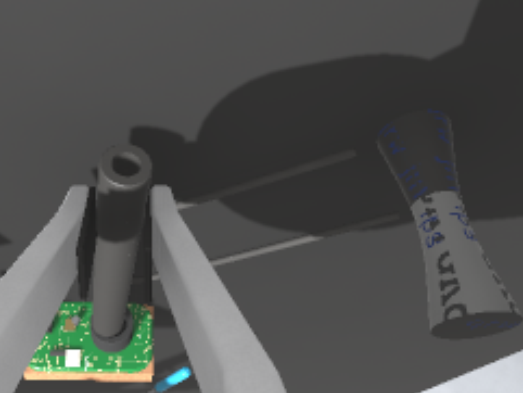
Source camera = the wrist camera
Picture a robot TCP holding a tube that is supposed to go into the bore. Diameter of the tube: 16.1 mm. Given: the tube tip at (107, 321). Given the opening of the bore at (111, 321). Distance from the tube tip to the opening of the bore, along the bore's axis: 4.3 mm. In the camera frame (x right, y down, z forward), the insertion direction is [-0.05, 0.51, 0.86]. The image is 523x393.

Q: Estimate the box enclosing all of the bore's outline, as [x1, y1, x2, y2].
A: [96, 307, 127, 337]
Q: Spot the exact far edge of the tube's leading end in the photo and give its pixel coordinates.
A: (106, 306)
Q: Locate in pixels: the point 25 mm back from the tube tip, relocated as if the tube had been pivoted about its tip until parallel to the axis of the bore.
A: (106, 302)
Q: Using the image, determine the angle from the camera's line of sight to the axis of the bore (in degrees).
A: 20
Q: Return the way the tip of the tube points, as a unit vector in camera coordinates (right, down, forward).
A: [-0.11, 0.51, 0.86]
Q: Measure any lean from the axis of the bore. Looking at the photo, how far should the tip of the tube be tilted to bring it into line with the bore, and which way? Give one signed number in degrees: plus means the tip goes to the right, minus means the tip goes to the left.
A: 3°
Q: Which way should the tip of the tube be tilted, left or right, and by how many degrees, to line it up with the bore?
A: Right, 3 degrees
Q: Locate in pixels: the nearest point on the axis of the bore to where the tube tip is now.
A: (111, 319)
